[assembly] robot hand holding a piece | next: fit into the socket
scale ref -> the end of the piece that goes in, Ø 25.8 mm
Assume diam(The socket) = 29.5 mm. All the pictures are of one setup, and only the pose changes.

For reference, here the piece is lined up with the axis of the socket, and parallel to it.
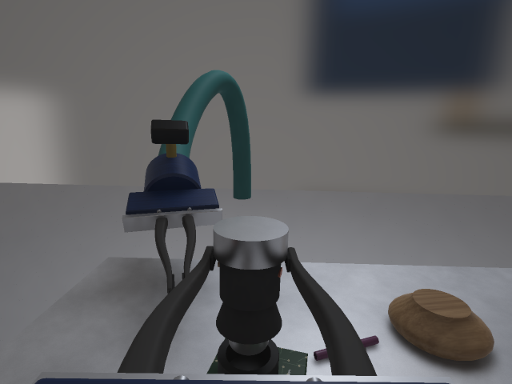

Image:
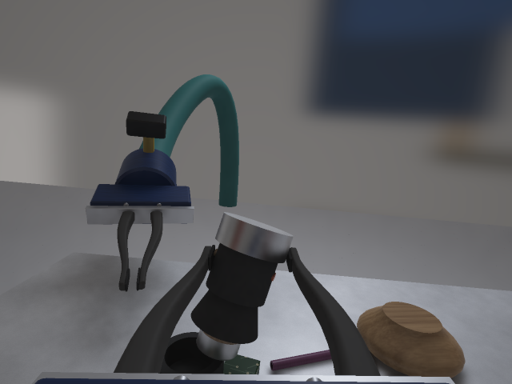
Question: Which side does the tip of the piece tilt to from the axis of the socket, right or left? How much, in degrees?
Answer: Left, 15 deg
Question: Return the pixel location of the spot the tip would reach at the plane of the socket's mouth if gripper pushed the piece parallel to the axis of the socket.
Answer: (216,353)
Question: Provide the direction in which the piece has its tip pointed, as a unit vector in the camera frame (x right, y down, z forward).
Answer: [-0.32, 0.95, -0.04]
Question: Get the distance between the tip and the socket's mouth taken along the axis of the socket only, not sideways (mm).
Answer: 4 mm

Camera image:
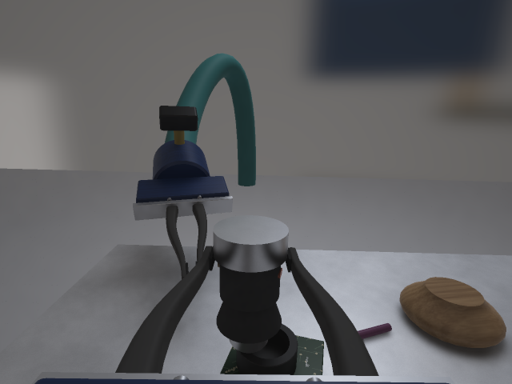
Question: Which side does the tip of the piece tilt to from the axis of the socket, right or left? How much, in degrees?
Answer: 0 deg
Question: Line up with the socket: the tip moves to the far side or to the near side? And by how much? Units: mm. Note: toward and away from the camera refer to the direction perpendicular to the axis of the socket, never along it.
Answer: 0 mm
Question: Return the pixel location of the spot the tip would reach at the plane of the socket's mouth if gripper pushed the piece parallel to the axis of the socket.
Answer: (248,340)
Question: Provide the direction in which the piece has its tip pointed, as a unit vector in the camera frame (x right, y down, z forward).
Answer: [-0.02, 0.96, 0.26]
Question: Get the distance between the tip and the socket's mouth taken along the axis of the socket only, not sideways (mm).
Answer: 2 mm

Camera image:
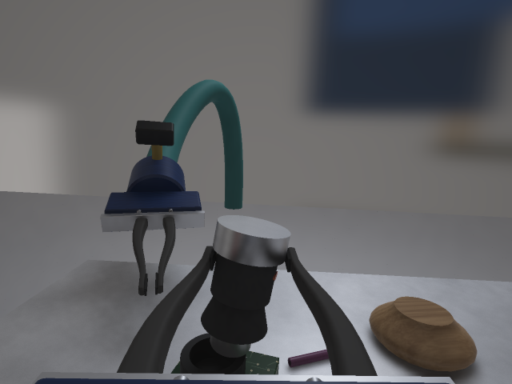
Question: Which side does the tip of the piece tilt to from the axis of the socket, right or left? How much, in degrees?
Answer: Left, 9 deg
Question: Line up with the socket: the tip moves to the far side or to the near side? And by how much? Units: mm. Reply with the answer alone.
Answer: Near side, 3 mm
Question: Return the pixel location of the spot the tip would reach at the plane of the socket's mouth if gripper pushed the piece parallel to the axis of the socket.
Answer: (229,349)
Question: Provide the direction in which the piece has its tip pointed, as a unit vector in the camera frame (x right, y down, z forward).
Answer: [-0.20, 0.97, 0.13]
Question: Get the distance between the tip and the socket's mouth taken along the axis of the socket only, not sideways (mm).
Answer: 4 mm

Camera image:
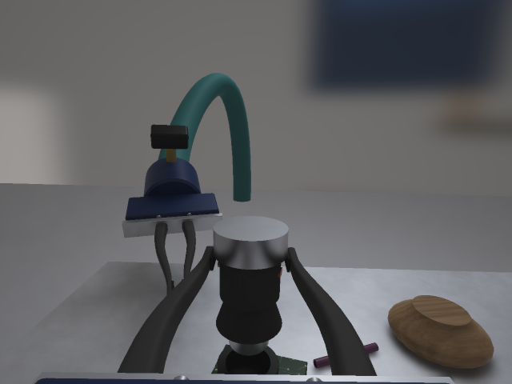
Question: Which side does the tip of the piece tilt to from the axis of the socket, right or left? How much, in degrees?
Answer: 0 deg
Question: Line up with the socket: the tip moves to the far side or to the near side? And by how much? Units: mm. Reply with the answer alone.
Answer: Near side, 1 mm
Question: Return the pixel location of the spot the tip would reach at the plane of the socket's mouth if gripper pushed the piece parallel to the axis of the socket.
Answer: (248,360)
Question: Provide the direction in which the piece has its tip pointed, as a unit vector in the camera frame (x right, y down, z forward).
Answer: [-0.02, 0.98, 0.21]
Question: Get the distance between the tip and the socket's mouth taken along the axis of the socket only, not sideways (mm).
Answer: 15 mm

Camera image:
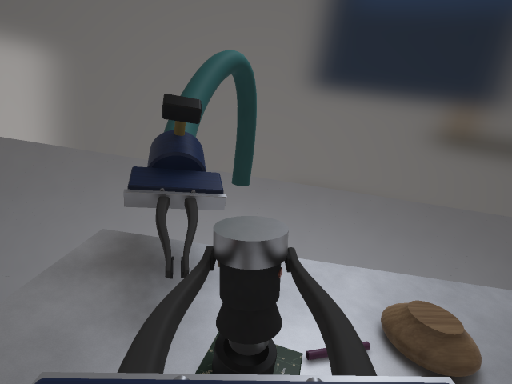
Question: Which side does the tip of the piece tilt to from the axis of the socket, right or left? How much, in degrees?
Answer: Right, 8 deg
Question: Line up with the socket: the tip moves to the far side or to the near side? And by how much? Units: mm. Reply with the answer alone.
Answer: Near side, 2 mm
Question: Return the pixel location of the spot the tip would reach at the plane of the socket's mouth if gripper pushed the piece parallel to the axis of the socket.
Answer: (247,344)
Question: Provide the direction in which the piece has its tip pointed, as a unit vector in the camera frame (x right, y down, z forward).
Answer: [-0.02, 0.98, 0.21]
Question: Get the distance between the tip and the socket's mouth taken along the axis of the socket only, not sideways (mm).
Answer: 3 mm

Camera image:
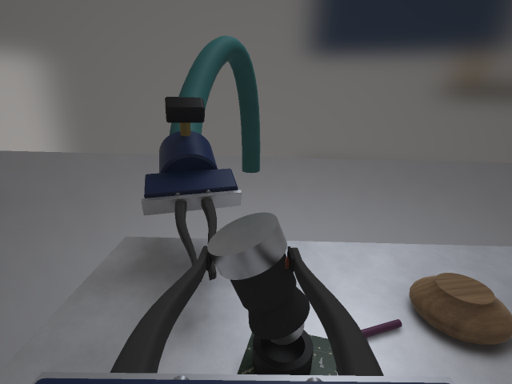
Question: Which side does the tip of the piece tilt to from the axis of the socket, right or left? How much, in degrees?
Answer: Right, 22 deg
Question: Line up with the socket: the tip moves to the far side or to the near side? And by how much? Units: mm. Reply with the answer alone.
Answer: Near side, 4 mm
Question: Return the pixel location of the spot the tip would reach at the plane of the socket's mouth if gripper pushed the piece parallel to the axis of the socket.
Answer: (285,338)
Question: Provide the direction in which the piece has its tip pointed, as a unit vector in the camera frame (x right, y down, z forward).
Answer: [0.37, 0.88, 0.32]
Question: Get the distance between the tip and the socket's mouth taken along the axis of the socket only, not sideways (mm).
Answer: 9 mm

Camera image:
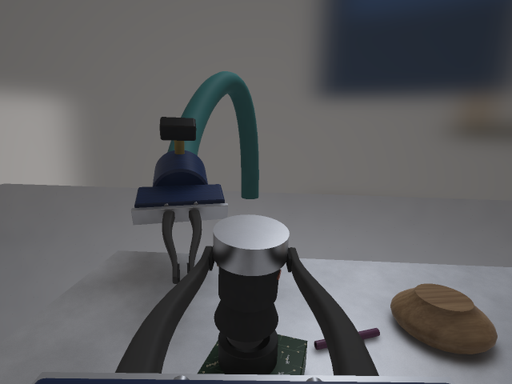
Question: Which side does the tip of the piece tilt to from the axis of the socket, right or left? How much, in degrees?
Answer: Left, 2 deg
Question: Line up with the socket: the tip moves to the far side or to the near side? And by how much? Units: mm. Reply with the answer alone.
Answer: 0 mm
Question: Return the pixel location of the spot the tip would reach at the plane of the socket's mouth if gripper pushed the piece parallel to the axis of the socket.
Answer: (245,336)
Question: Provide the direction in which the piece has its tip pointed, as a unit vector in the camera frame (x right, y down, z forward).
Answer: [-0.06, 0.94, 0.33]
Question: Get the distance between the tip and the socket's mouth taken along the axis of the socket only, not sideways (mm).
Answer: 2 mm
